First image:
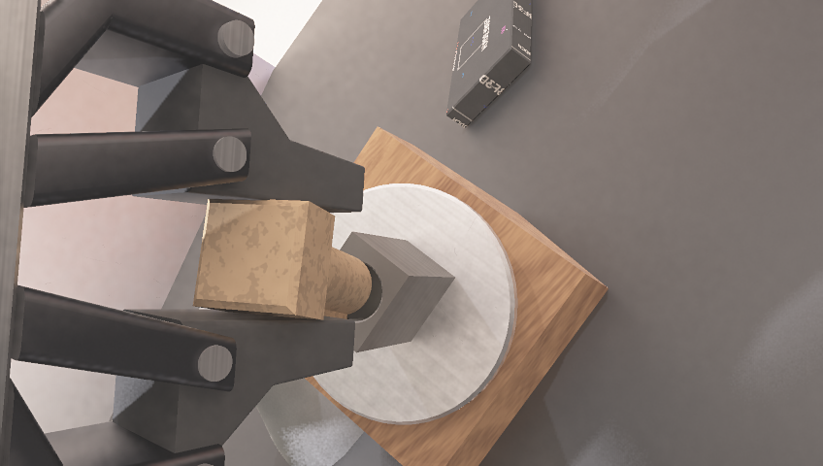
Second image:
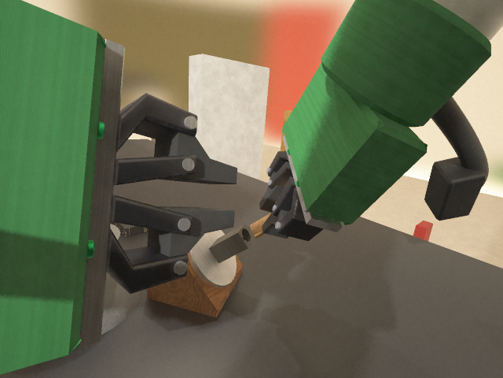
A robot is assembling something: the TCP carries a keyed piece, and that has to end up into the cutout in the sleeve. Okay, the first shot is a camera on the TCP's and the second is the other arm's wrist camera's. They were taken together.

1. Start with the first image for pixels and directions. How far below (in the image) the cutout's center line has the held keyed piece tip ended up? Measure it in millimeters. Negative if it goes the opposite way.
-1.3
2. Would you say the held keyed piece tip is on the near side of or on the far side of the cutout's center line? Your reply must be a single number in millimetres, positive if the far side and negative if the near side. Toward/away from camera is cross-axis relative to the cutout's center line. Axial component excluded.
-0.9
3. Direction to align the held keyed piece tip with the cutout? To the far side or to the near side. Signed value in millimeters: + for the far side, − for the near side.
0.9
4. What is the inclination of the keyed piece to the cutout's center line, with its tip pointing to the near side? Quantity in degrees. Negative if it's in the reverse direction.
-5.0
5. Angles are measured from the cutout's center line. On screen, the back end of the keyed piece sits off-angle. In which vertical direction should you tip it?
Down
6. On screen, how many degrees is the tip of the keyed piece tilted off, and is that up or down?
6.5°, down
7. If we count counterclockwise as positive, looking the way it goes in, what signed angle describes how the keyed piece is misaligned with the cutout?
32.7°
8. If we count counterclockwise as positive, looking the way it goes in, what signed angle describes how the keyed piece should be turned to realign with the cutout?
-32.7°
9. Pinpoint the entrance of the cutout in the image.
[354, 291]
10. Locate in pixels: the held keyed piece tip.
[343, 284]
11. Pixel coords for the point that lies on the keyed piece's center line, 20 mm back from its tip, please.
[299, 270]
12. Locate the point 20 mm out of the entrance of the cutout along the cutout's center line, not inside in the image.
[304, 292]
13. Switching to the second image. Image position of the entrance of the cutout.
[246, 235]
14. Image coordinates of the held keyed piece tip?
[254, 230]
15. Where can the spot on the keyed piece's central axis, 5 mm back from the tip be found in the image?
[259, 227]
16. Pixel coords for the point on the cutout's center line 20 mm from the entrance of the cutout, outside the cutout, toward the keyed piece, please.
[267, 224]
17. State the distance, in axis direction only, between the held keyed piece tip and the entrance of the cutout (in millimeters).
6.9
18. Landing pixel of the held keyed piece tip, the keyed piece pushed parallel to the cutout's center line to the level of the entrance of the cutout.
[247, 234]
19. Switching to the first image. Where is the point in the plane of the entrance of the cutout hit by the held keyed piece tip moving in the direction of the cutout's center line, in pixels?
[358, 284]
